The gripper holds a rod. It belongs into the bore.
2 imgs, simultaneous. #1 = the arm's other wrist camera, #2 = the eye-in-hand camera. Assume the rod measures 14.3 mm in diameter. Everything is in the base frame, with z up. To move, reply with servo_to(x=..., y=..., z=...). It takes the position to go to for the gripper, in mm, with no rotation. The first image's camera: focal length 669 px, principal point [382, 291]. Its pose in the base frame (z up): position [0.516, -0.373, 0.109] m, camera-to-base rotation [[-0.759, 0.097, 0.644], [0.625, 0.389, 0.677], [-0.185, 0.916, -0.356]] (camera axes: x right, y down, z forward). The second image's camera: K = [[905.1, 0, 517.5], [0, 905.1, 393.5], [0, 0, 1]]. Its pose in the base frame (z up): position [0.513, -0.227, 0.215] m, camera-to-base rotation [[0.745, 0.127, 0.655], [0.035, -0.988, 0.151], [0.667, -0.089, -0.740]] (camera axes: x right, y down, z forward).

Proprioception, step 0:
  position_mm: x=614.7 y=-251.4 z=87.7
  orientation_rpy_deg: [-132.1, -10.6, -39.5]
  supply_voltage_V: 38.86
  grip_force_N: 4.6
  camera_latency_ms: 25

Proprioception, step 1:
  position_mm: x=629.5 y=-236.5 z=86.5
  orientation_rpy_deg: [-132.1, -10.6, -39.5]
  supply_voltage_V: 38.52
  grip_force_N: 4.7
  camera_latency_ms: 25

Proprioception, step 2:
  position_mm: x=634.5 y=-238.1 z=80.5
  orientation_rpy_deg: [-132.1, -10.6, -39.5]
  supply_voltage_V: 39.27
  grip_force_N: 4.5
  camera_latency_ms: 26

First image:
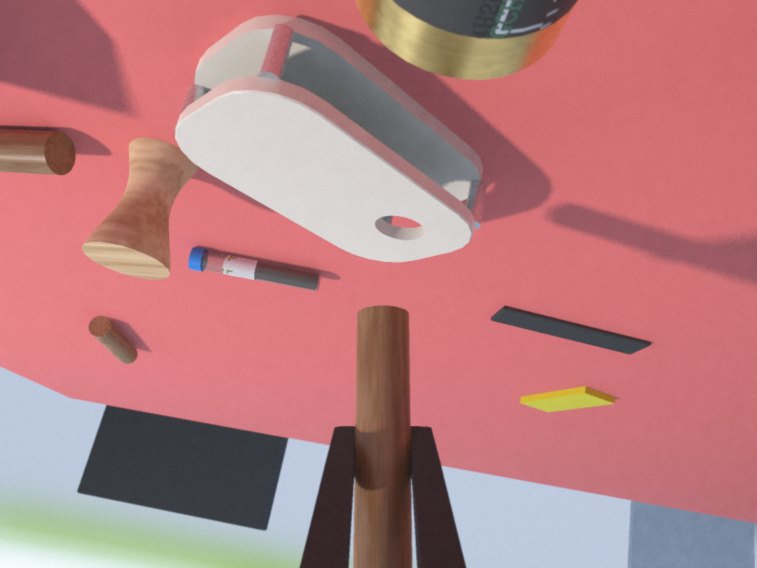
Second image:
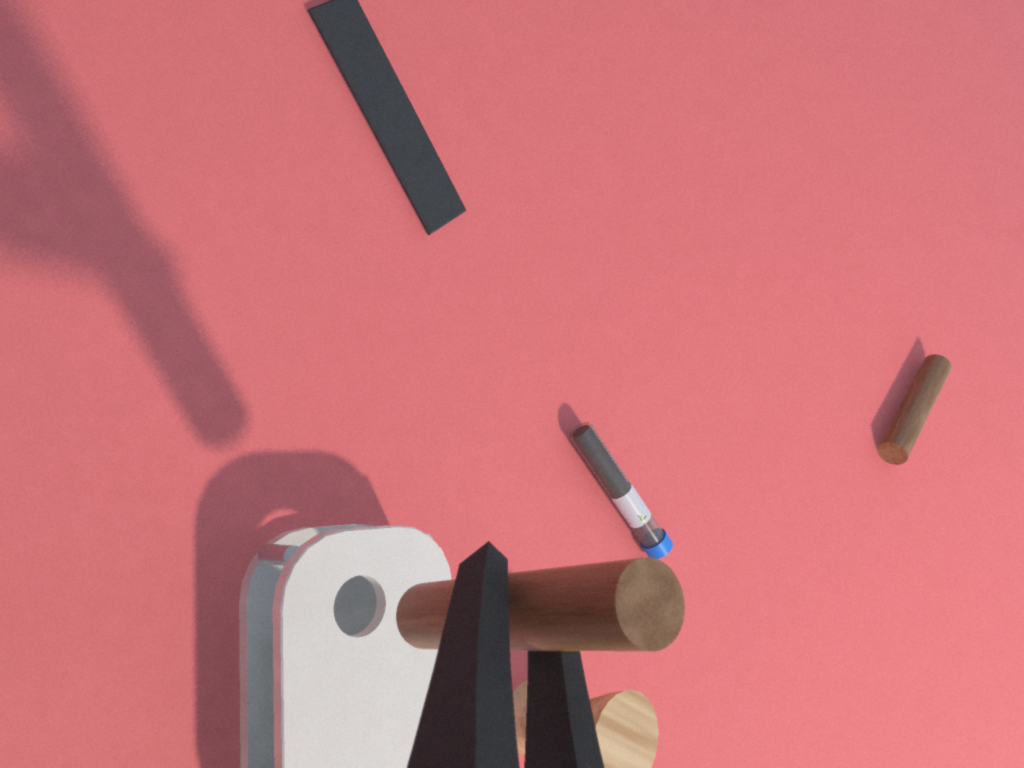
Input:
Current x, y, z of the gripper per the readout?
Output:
x=634.5 y=-238.1 z=80.5
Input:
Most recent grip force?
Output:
4.5 N
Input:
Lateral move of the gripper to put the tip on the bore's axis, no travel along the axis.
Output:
servo_to(x=634.5, y=-238.2, z=80.5)
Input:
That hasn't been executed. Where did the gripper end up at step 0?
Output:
x=614.7 y=-251.4 z=87.7
